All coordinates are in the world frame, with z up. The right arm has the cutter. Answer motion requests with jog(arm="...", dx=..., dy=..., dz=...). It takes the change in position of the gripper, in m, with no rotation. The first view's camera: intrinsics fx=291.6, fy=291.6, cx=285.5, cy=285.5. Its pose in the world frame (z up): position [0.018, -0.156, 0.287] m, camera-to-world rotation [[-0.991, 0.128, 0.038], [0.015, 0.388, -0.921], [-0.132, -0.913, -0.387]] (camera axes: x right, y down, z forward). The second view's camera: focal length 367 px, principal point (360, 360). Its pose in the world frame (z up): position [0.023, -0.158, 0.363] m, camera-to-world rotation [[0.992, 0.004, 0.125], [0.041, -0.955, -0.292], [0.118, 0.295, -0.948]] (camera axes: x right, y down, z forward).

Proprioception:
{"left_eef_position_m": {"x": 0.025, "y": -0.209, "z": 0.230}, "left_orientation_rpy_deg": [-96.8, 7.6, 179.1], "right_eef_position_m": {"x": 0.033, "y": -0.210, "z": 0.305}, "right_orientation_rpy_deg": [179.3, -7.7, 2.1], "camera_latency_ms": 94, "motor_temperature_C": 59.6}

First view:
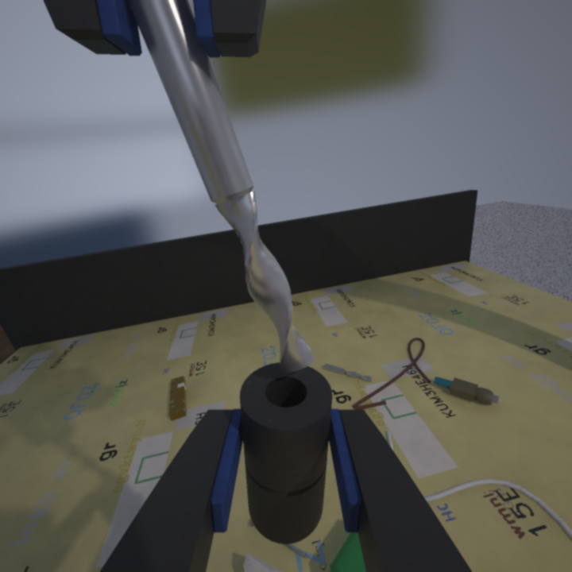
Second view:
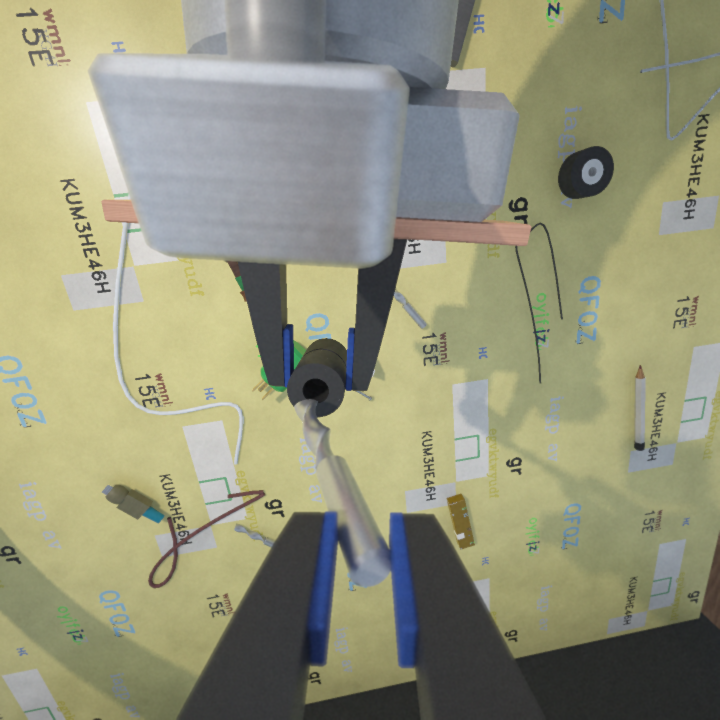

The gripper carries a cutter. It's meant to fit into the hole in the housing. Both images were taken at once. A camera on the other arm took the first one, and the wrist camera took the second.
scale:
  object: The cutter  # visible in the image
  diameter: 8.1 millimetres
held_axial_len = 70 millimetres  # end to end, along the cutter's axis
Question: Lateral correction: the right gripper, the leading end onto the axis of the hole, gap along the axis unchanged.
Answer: jog(arm="right", dx=0.003, dy=0.003, dz=0.000)
